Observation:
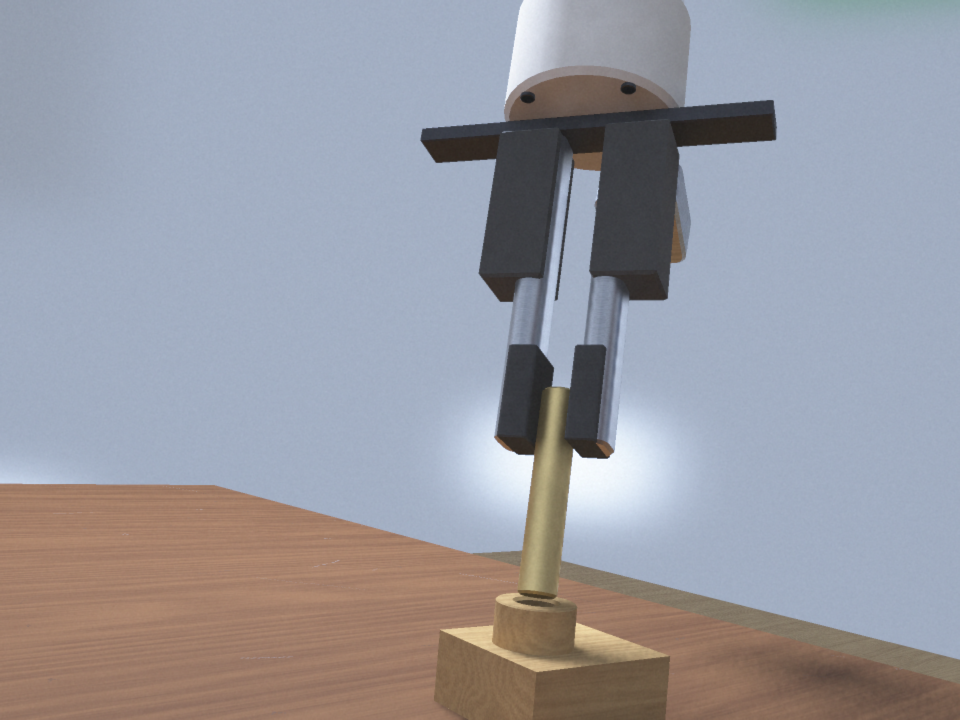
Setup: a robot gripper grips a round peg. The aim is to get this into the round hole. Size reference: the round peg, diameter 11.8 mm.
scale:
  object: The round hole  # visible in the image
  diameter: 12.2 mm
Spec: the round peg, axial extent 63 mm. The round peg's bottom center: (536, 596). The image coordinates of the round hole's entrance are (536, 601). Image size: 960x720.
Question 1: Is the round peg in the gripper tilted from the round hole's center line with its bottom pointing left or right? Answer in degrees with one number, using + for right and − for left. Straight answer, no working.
-2
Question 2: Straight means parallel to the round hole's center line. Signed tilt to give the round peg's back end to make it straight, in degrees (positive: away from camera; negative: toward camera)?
-17°
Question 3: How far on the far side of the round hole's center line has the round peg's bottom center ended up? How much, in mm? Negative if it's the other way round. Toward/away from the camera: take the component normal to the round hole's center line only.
-0.9
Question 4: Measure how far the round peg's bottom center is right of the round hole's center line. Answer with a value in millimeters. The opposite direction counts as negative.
0.0
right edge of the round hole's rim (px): (557, 603)
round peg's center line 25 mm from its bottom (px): (546, 511)
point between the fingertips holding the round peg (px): (553, 447)
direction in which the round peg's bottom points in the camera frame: [-0.14, 0.93, -0.33]
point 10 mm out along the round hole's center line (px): (539, 567)
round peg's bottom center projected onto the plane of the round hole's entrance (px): (536, 602)
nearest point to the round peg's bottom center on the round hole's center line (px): (536, 595)
